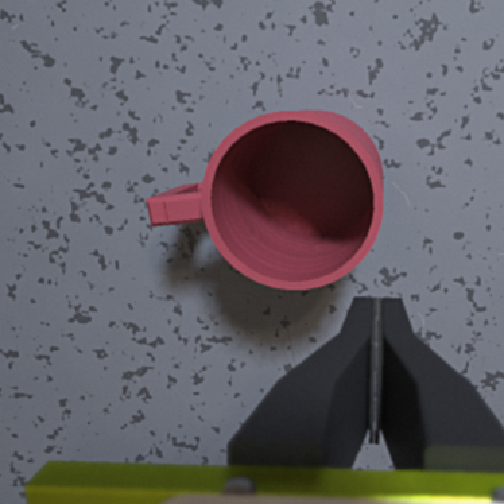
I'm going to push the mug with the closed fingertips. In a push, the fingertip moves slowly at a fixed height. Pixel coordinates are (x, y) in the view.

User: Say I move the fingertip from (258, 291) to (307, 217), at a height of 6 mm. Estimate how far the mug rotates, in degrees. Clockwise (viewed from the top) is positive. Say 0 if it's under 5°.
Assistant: -31
